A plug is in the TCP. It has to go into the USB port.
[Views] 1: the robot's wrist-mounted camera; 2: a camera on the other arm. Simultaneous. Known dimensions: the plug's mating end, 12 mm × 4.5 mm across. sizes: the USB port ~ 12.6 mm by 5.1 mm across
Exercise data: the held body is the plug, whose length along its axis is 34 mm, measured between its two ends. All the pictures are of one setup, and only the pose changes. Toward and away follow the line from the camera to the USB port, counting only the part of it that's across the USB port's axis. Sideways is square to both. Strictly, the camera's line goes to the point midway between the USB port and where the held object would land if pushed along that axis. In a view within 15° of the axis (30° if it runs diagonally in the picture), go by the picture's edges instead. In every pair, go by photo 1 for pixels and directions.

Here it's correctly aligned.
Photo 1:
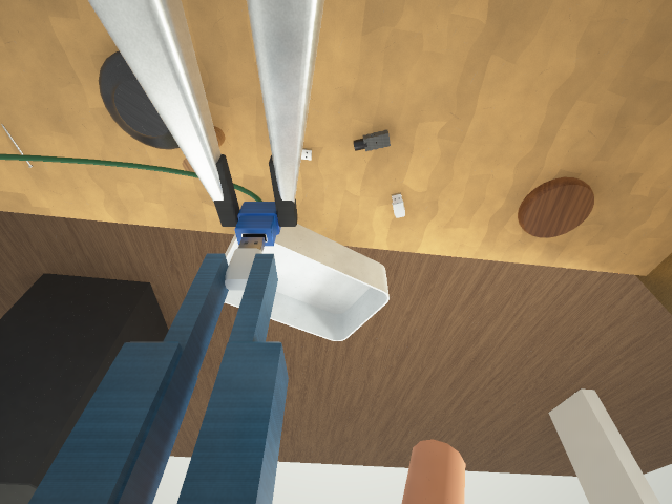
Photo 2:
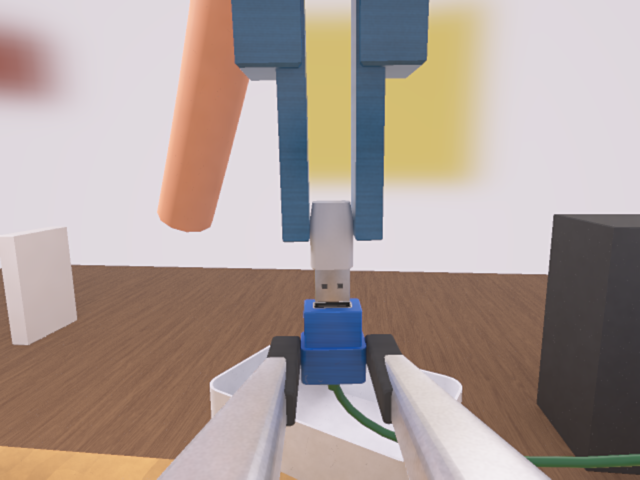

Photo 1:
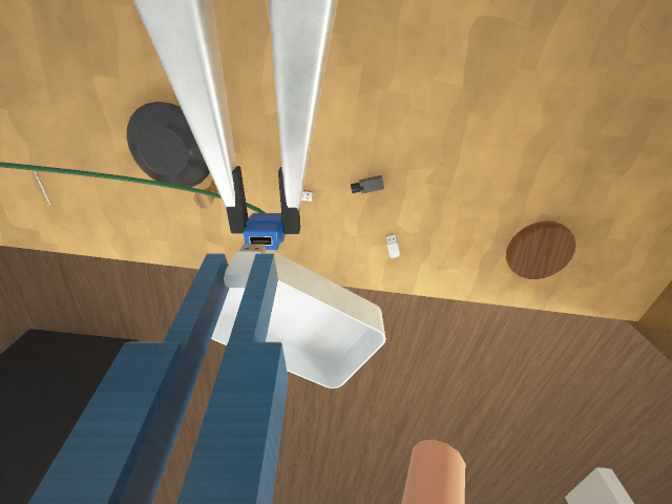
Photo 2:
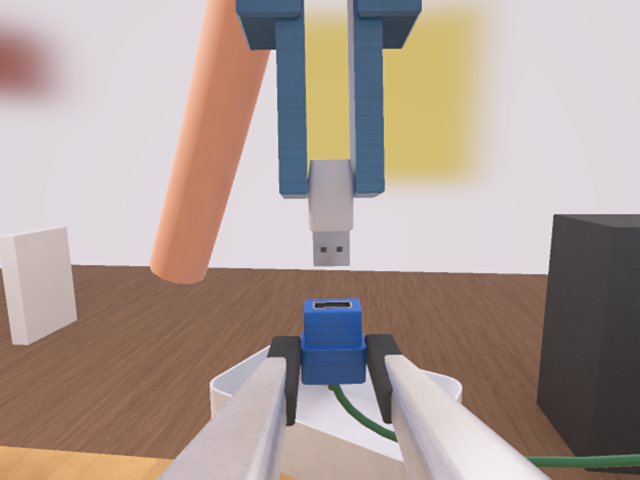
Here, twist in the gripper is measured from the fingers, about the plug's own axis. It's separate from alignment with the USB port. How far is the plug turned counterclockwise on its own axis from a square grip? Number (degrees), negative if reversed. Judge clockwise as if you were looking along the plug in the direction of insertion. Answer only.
0

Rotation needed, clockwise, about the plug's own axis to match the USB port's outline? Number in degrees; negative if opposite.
1

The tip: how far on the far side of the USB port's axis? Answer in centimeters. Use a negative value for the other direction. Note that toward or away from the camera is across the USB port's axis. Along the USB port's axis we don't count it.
-0.32

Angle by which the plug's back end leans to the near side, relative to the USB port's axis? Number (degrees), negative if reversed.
0

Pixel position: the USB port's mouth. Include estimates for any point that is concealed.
(260, 240)

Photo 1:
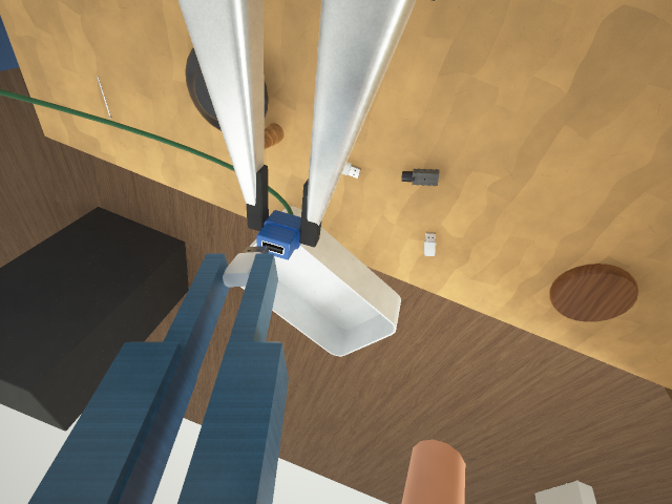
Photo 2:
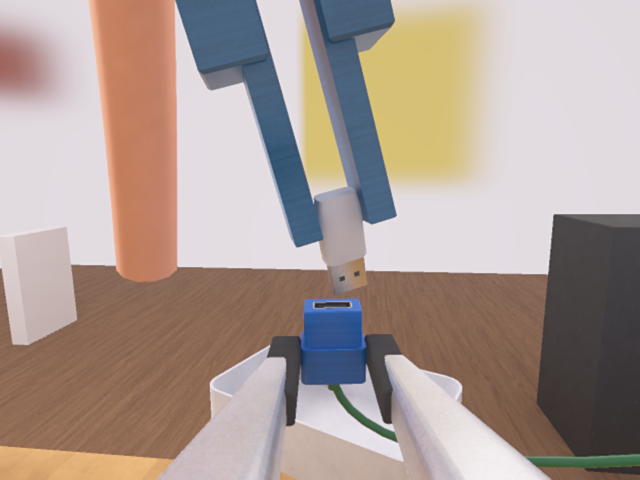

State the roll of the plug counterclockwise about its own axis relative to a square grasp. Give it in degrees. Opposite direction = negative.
5

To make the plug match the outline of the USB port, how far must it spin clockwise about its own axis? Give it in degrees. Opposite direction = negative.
17

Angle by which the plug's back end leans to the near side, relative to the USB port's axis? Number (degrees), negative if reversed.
17

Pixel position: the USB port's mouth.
(272, 247)

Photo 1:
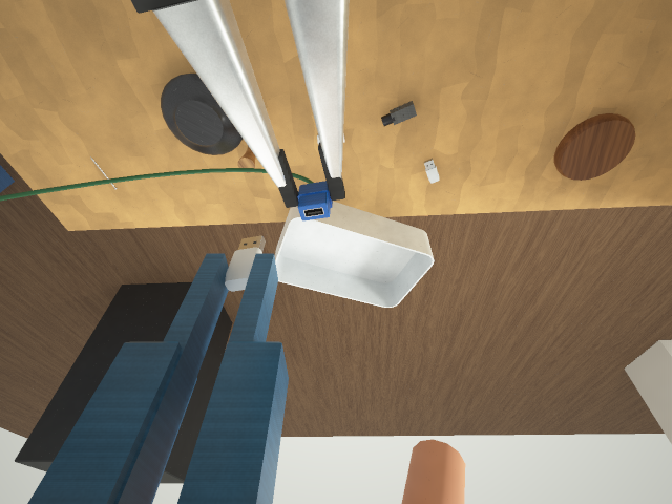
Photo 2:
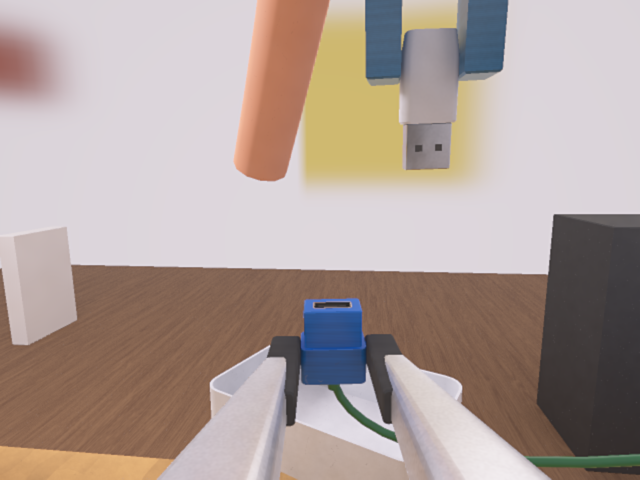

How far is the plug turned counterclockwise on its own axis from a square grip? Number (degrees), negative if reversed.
11

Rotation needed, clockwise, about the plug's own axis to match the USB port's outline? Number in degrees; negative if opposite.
1

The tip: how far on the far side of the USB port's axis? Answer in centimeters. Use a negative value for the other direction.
-0.69

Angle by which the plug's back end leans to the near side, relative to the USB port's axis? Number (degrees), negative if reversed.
3

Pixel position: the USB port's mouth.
(313, 212)
